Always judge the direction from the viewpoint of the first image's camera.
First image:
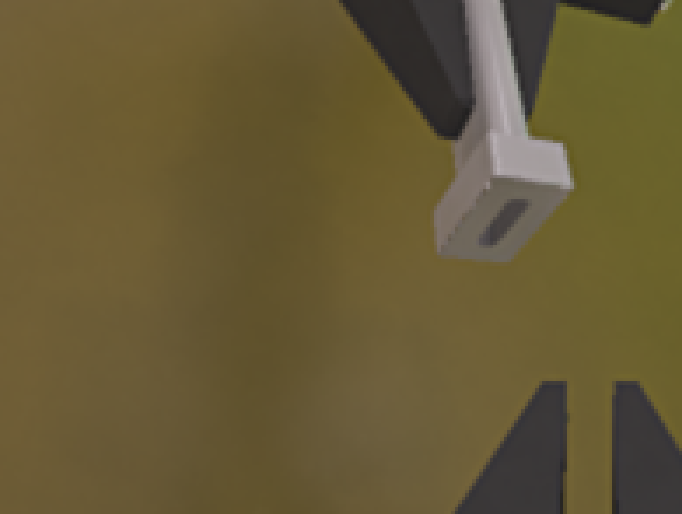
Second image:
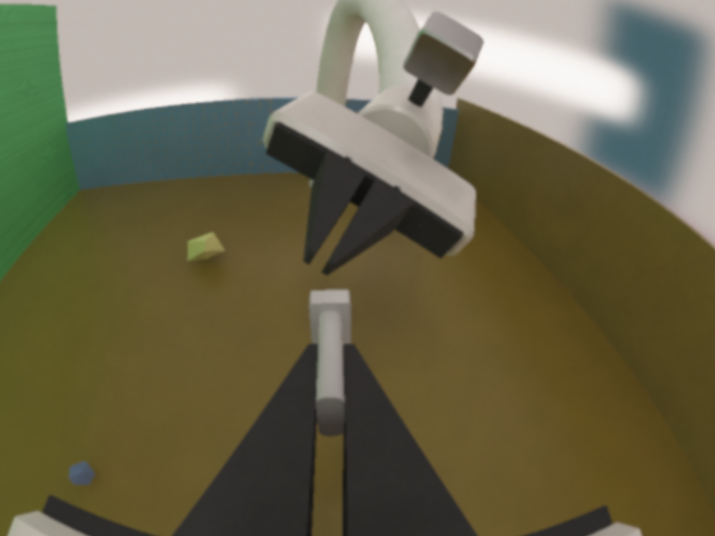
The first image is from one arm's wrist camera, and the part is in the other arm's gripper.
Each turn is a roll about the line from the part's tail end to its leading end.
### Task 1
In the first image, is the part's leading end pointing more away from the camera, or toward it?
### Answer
Toward
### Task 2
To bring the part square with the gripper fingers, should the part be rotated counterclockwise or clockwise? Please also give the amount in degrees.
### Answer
2 degrees counterclockwise
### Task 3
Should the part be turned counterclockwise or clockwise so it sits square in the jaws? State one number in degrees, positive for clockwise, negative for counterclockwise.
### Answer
-2
